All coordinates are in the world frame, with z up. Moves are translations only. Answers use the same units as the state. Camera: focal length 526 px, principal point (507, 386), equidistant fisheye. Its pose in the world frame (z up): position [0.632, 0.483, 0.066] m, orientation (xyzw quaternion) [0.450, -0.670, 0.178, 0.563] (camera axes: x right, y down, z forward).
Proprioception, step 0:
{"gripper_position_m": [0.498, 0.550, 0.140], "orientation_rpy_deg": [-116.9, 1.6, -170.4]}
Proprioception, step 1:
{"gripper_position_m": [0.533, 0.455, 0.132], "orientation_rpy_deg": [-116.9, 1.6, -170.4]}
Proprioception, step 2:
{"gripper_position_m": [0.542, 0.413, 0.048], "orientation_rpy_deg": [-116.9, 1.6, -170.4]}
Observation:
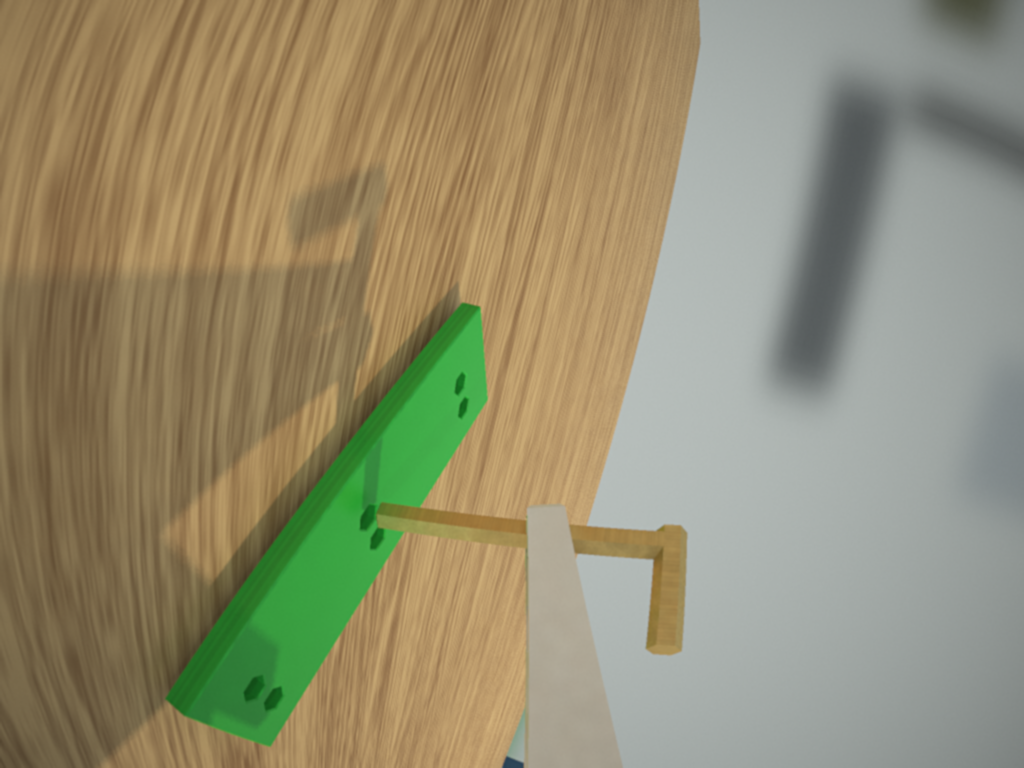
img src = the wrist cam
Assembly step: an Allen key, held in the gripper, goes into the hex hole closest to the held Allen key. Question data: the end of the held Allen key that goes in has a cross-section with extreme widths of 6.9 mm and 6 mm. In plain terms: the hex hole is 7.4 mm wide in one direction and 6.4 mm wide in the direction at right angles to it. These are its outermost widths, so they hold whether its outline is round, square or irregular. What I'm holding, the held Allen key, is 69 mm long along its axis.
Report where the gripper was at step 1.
[0.533, 0.455, 0.132]
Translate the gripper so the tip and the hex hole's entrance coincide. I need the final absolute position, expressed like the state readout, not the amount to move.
[0.540, 0.414, 0.045]
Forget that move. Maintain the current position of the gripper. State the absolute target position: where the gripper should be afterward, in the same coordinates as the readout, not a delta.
[0.542, 0.413, 0.048]
